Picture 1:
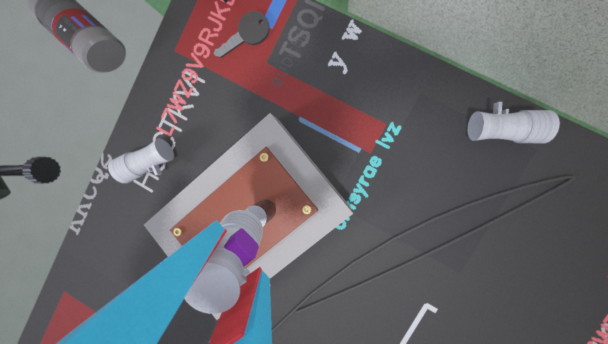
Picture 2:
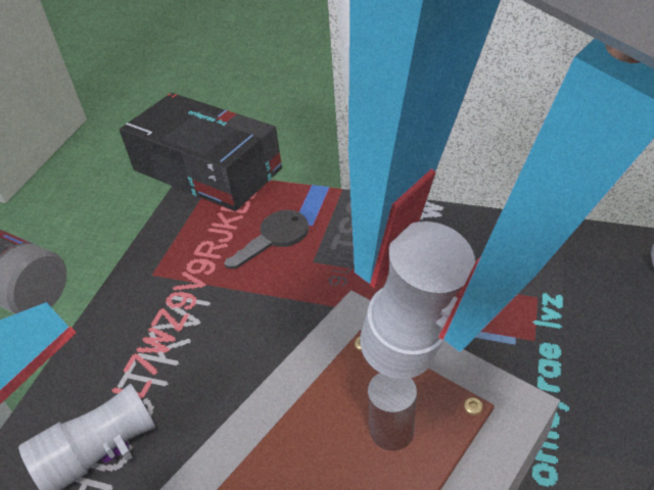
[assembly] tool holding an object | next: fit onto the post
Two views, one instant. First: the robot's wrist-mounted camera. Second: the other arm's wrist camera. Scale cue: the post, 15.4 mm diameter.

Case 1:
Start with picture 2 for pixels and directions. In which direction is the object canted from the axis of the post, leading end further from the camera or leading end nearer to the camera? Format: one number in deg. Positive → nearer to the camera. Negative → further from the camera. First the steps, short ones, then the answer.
Leading end at [397, 343]
30 mm back along its center line: [419, 288]
If it were straight, that would be at [398, 272]
The difference has a component of 13.3 px nearer to the camera
At about 2.9 px/mm, that's 13.3 / 2.9 = 4.6 mm
Its back end leans asin(4.6 / 30) = 9° that way, so its leading end points further from the camera
Answer: -9
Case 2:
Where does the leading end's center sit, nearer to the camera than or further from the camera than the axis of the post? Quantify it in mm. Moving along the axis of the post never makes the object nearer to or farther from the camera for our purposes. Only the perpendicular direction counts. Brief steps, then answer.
Picture 2: leading end at [397, 343], post at [392, 390]
Picture 1: leading end at [241, 229], post at [254, 217]
Let g be the gap along the axis, d the offset away from picture 2's camera, and s the offset to the right in picture 2
s ≈ 1.7 mm
In picture 2 it looks 13.3 mm out along the axis: 0.54 g + 0.84 d - 0.01 s = 13.3
In picture 1 it looks 8.6 mm out along the axis: 0.37 g - 0.73 d - 0.58 s = 8.6
Solving: g = 25.2 mm, d = -0.4 mm
Answer: 0.4 mm nearer
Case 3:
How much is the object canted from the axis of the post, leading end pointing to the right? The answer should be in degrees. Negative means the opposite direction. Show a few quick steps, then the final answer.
Leading end at [397, 343]
30 mm back along its center line: [419, 288]
If it were straight, that would be at [398, 272]
The difference has a component of 20.6 px to the right
At about 3.96 px/mm, that's 20.6 / 3.96 = 5.2 mm
Its back end leans asin(5.2 / 30) = 10° that way, so its leading end points to the left
Answer: -10
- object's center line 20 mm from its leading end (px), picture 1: [230, 250]
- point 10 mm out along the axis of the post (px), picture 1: [248, 221]
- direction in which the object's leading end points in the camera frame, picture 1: [0.00, -0.23, 0.97]
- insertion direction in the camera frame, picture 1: [0.12, -0.04, 0.99]
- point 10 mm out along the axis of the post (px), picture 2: [392, 372]
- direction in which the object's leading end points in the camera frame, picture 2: [-0.09, 0.59, 0.80]
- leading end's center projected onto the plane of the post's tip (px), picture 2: [397, 391]
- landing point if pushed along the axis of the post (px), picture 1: [256, 219]
